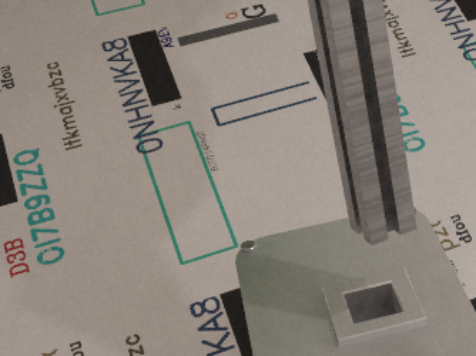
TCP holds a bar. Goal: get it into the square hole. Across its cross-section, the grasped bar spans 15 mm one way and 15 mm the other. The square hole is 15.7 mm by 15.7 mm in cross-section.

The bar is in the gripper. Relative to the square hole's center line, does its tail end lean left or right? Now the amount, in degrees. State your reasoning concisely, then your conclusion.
Tip at [383, 228]
50 mm back along its center line: [356, 68]
If it were straight, that would be at [361, 76]
The difference has a component of 4.3 px left
At about 3.71 px/mm, that's 4.3 / 3.71 = 1.2 mm
Its tail end leans asin(1.2 / 50) = 1° that way, so its tip points right
Final answer: 1° left
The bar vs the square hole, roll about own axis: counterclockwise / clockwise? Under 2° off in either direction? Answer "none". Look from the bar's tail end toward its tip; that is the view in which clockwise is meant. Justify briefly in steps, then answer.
Across its tip, its midline runs from [360, 236] to [405, 220]
Matched to the square hole, that would run from [359, 233] to [407, 222]
So it's rolled about 14° counterclockwise
Final answer: Counterclockwise
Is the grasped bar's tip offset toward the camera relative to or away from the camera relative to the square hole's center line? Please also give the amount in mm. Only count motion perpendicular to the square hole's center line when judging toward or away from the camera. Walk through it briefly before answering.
Tip at [383, 228], square hole at [372, 301]
Gap along the axis ≈ 26.9 mm
Pushed straight in, it lands at [393, 297]
Its miss has a component of 1.3 px away from the camera
Scale that way ≈ 1.98 px/mm
Offset = 1.3 / 1.98 = 0.7 mm
Final answer: 0.7 mm away
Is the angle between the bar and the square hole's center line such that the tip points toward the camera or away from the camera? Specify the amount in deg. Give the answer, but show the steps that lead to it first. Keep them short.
If it were straight, the bar would be seen about 55° from end-on
It's seen about 63° from end-on
Its tail end leans 63 - 55 = 8° away from the camera, so its tip points toward the camera
Final answer: 8° toward
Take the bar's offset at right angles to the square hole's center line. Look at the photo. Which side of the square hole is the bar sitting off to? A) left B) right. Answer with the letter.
B
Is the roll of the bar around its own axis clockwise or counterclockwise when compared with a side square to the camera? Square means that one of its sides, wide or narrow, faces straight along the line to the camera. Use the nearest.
Counterclockwise
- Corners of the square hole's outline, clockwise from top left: [343, 292], [390, 281], [402, 310], [353, 322]
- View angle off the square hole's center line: 51°
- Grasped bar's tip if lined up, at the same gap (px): [361, 232]
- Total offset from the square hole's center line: 6.6 mm
